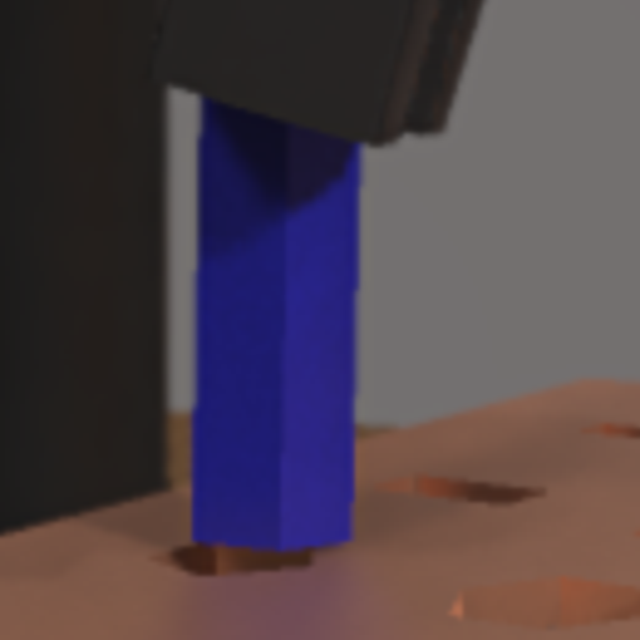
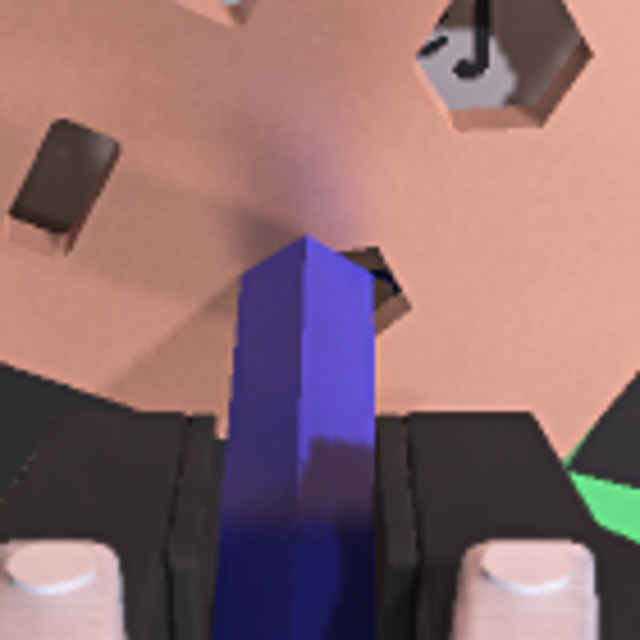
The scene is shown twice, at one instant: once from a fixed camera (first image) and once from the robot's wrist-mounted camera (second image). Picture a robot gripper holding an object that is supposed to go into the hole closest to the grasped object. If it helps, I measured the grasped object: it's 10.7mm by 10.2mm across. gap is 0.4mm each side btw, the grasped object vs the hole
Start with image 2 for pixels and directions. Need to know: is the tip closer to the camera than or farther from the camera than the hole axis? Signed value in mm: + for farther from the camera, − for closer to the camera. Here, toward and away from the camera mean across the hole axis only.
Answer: -2
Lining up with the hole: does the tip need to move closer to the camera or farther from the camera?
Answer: Farther
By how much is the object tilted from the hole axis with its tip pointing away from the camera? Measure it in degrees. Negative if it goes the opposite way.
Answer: 2.8
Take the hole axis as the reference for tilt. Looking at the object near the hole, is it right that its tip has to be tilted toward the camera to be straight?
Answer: Yes
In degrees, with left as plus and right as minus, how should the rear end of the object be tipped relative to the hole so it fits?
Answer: -4.2°
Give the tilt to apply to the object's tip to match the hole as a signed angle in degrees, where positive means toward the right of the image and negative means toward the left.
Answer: -4.2°
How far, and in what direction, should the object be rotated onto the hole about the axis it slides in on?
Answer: 28.6 degrees clockwise
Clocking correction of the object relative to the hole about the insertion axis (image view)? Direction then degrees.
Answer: CW 28.6 deg
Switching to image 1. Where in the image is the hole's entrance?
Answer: x=237, y=556
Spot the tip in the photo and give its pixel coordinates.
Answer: x=268, y=537
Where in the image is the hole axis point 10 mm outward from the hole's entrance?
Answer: x=232, y=406
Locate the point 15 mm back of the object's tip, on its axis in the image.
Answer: x=272, y=312
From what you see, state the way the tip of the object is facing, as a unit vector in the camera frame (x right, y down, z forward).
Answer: [-0.02, 0.99, 0.10]
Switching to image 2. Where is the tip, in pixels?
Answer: x=306, y=292
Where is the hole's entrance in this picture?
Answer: x=340, y=301
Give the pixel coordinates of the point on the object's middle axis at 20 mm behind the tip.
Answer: x=301, y=450
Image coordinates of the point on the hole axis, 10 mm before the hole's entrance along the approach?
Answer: x=350, y=379
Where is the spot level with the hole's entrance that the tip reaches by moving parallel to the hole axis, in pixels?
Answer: x=306, y=287
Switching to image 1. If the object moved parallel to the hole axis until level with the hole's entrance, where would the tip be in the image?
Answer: x=268, y=546
